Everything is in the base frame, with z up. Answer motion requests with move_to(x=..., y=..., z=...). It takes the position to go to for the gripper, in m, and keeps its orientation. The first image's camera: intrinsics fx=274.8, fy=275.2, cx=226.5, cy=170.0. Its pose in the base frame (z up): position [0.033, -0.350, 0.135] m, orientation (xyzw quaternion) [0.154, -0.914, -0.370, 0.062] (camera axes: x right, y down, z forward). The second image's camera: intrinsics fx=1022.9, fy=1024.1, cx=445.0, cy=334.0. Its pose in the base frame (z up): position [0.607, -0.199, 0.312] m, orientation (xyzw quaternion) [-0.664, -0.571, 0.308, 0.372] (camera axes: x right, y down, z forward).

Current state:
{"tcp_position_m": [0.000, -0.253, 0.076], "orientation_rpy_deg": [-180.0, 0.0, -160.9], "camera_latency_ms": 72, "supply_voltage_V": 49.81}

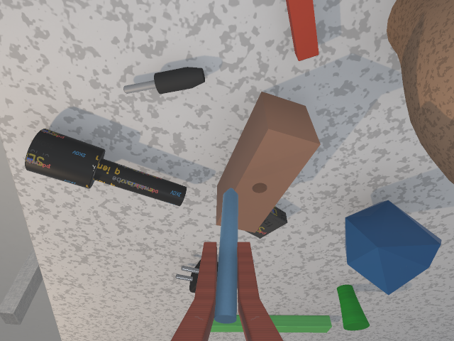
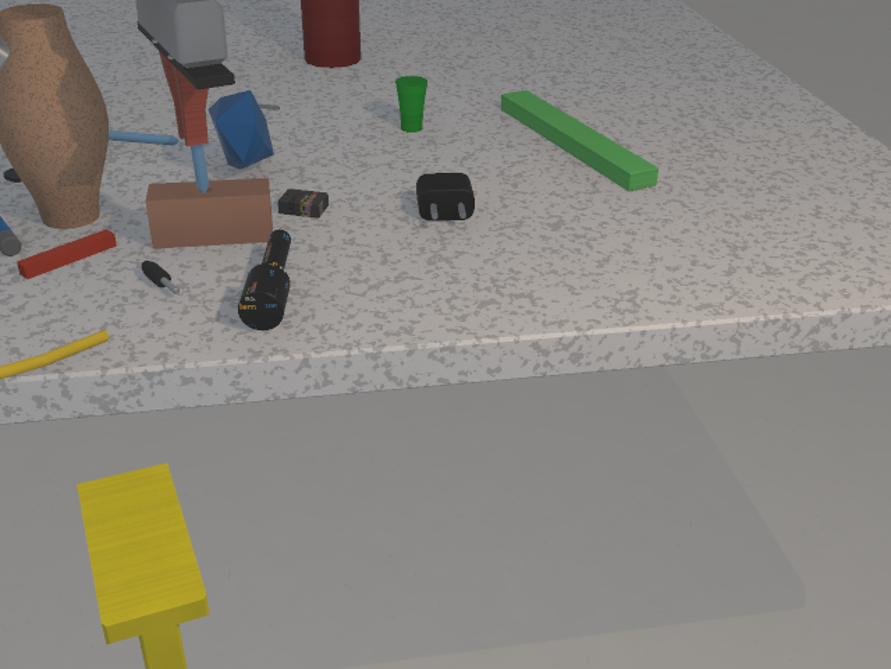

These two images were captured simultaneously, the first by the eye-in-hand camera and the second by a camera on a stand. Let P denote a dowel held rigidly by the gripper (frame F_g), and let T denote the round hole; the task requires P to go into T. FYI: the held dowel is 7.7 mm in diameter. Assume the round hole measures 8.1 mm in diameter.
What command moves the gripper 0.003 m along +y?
move_to(x=0.000, y=-0.250, z=0.076)
